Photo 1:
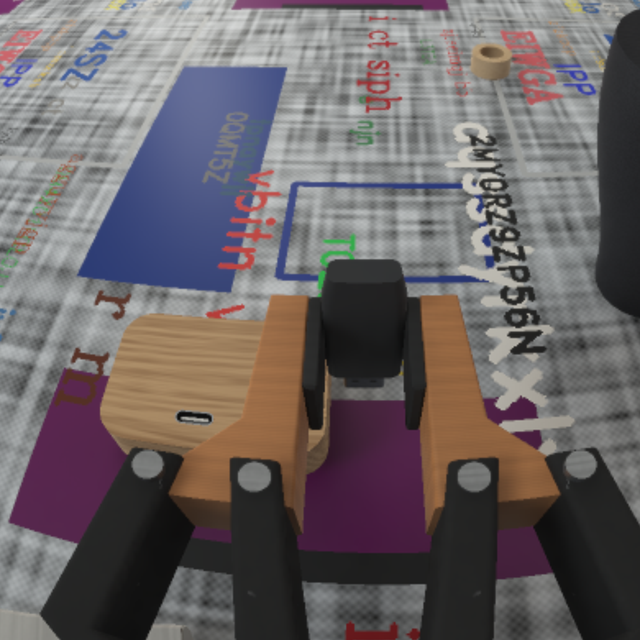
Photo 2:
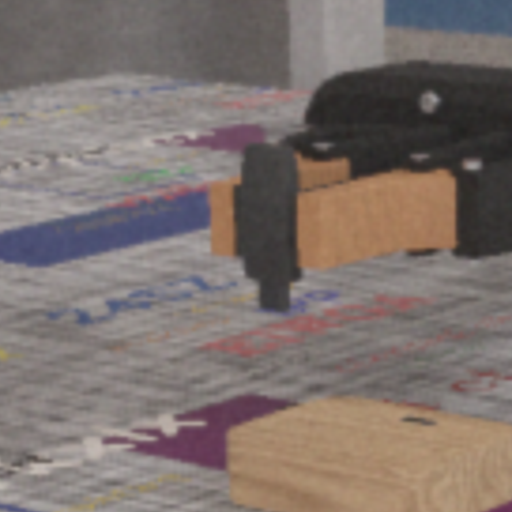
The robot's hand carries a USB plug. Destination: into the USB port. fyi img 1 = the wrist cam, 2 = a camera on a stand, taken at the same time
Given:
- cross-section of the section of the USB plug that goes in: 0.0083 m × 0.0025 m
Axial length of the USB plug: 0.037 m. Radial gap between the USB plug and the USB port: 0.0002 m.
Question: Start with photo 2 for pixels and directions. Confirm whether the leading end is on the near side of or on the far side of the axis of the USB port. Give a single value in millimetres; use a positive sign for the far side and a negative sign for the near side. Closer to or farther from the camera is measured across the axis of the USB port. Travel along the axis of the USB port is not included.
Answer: 25.9

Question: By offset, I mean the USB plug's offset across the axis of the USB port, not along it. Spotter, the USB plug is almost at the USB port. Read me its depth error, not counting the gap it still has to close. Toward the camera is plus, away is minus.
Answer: -25.9 mm

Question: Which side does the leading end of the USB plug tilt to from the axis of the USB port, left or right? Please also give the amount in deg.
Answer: 0°

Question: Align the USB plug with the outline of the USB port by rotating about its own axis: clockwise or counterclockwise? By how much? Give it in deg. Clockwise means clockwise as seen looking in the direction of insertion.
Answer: 0°

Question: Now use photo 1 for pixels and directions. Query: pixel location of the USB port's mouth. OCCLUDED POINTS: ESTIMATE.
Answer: [194, 417]

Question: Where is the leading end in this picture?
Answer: [364, 383]

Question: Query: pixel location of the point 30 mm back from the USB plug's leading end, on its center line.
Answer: [364, 296]

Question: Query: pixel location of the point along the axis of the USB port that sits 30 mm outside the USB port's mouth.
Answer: [162, 350]

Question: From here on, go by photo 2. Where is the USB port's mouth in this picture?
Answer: [418, 420]

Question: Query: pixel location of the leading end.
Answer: [274, 310]

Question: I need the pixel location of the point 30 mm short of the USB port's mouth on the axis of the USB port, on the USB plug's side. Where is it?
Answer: [415, 284]

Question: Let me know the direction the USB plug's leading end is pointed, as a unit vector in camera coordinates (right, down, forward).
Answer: [0.00, 0.99, 0.14]

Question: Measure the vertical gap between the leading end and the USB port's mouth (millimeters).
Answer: 19.7 mm

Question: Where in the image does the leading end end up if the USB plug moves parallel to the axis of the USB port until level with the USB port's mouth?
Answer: [277, 396]

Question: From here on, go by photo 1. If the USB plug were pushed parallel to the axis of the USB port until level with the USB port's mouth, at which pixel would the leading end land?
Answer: [364, 424]

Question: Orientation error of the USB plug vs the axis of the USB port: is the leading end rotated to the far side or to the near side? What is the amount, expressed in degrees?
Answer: 0°
